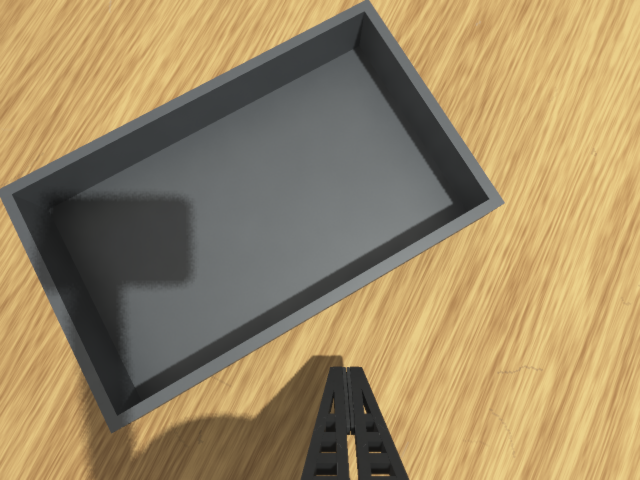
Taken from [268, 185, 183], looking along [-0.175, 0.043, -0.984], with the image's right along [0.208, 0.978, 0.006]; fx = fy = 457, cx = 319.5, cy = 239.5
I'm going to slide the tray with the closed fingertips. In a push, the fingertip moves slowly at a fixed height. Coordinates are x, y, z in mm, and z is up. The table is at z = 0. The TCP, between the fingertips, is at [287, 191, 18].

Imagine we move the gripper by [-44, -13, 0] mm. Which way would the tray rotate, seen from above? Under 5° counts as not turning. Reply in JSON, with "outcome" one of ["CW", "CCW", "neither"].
{"outcome": "neither"}

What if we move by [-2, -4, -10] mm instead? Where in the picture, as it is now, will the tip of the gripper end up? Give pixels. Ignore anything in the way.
[331, 365]
